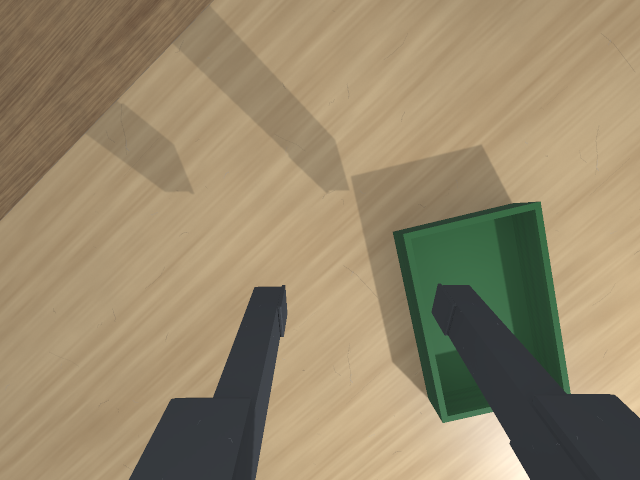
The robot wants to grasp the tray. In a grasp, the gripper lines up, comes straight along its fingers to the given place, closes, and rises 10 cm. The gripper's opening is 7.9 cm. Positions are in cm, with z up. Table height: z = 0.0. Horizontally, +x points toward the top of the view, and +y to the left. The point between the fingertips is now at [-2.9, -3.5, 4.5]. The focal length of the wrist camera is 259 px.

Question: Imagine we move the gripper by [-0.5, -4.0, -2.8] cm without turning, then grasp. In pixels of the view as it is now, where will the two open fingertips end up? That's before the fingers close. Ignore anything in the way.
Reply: [354, 293] and [476, 292]

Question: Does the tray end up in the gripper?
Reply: Yes

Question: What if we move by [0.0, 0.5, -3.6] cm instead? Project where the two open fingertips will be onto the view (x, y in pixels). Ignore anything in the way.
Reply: [285, 282] and [402, 281]
